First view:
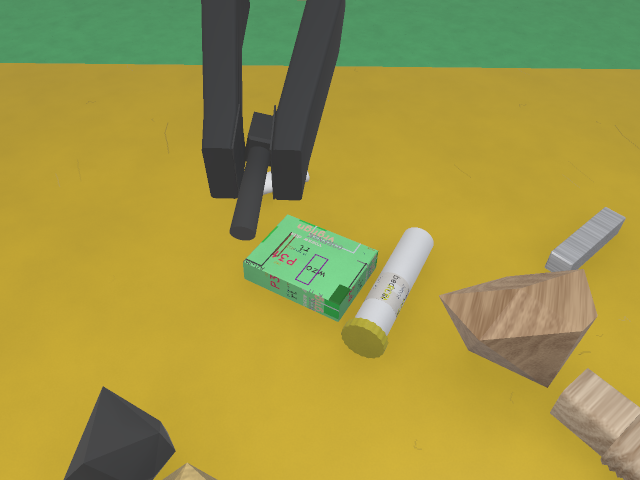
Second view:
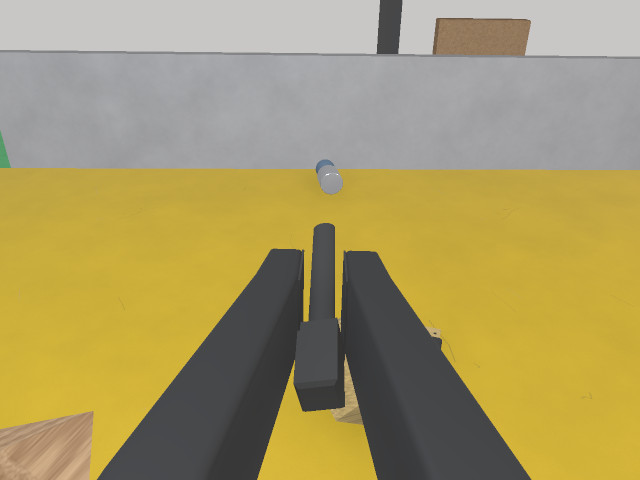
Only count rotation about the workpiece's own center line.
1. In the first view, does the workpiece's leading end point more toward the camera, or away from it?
Toward
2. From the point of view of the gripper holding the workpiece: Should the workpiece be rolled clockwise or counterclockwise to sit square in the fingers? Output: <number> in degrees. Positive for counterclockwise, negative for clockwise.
-12
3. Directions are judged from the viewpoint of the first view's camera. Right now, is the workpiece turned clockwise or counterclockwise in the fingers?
Clockwise
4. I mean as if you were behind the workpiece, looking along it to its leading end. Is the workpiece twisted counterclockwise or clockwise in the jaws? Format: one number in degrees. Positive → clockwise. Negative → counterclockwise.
-12
